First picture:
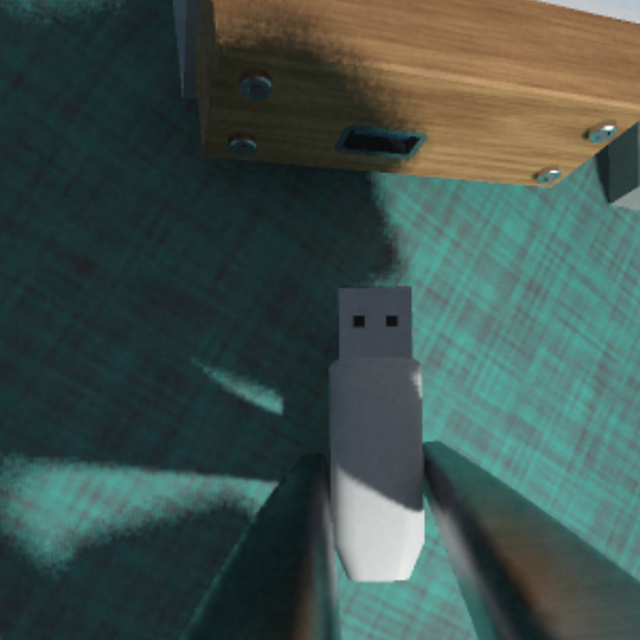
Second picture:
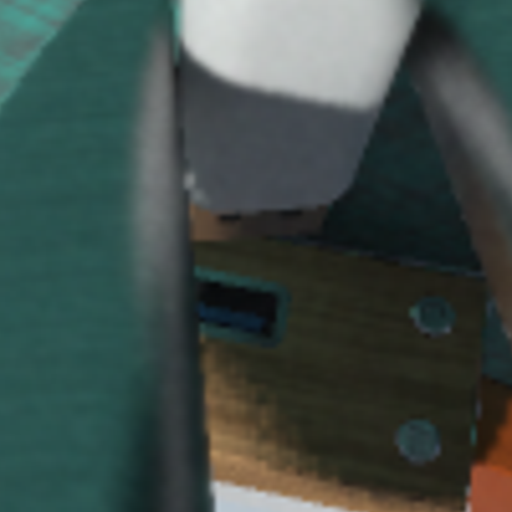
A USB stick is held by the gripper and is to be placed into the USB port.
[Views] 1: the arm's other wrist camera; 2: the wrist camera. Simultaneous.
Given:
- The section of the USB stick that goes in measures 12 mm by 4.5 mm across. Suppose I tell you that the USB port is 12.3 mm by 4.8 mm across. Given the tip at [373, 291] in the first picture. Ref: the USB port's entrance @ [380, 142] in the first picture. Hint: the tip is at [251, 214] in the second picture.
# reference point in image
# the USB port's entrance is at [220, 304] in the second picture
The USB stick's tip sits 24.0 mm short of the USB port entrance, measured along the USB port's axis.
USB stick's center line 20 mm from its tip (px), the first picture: [375, 411]
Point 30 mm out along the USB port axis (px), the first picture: [399, 324]
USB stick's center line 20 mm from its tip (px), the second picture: [272, 121]
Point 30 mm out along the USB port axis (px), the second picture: [209, 195]
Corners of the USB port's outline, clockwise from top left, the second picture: [169, 272], [280, 294], [272, 337], [159, 314]
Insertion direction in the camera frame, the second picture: [0.04, 0.53, 0.85]
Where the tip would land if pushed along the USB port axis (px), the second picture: [253, 299]
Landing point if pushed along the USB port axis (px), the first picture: [358, 145]

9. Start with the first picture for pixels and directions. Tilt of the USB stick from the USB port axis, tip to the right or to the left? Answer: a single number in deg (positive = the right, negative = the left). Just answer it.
+5

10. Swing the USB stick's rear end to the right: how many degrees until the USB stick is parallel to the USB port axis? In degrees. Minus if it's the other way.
+5

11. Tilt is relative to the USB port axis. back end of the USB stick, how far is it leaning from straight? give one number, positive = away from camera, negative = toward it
-2°

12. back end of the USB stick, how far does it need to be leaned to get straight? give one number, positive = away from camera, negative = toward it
+2°

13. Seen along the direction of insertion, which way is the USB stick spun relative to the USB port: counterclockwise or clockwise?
It's spun counterclockwise.

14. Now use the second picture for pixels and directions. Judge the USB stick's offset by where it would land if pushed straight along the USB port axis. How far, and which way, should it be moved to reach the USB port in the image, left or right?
3.6 mm left

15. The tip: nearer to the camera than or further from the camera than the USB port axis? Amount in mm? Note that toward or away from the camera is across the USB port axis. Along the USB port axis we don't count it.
0.4 mm further
